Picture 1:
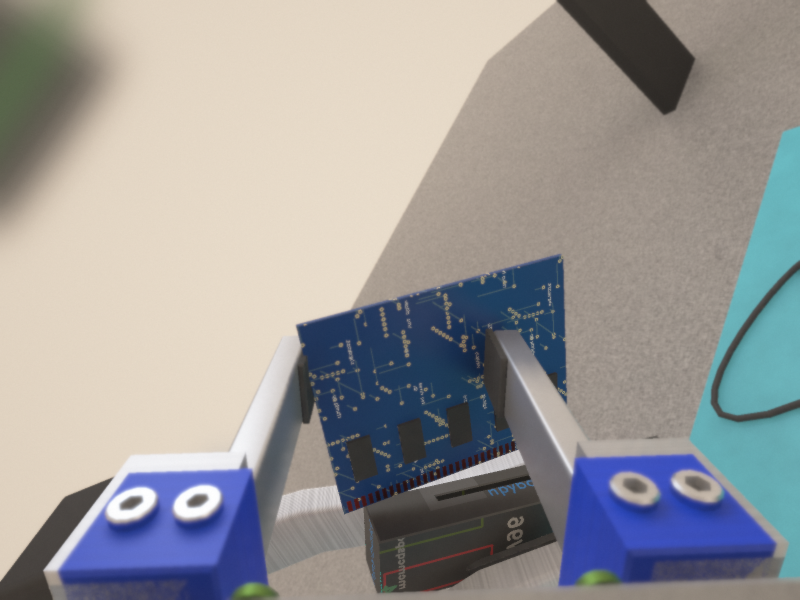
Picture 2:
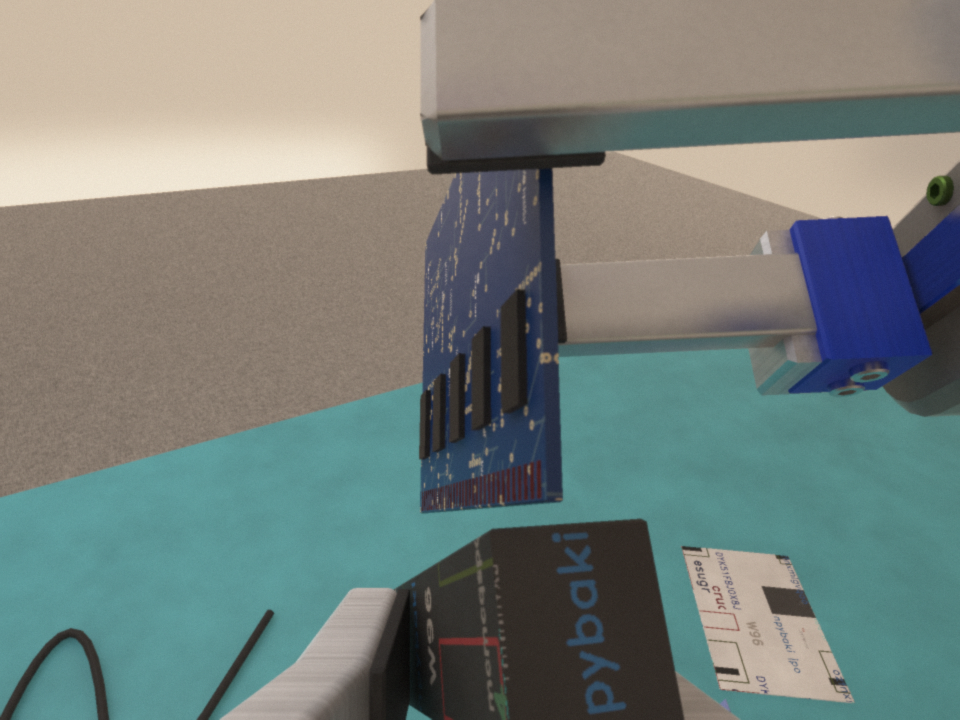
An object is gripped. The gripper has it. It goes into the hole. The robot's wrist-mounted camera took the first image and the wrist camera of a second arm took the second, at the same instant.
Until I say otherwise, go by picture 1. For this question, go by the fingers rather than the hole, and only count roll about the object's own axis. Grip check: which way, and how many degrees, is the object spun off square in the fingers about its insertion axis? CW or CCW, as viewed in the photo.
CCW 17°

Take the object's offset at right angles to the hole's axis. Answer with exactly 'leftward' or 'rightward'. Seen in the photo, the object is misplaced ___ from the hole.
leftward

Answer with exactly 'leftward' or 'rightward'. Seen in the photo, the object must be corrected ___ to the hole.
rightward

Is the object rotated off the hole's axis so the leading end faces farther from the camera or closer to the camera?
farther

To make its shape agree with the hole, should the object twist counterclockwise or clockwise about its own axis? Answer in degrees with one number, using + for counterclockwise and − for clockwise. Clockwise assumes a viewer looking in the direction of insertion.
-1

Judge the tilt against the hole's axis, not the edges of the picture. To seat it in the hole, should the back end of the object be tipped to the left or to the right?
right

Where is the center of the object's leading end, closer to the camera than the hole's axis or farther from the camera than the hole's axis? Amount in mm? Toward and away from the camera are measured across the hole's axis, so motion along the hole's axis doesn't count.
13 mm closer
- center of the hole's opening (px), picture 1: (545, 472)
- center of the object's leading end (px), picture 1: (461, 469)
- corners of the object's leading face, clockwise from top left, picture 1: (348, 509), (560, 430), (563, 433), (349, 513)
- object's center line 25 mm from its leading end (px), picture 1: (452, 396)
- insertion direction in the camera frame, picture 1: [0.02, 0.96, 0.28]
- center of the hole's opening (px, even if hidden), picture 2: (444, 574)
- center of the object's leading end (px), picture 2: (466, 509)
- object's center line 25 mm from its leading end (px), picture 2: (466, 341)
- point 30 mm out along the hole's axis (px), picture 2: (432, 413)
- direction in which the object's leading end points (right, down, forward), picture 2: [0.00, 0.97, -0.24]
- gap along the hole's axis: 7 mm
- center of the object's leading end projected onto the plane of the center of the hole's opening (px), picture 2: (470, 557)
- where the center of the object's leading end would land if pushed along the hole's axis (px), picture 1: (461, 488)

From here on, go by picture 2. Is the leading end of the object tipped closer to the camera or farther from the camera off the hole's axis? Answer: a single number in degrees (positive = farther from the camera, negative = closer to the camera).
+8
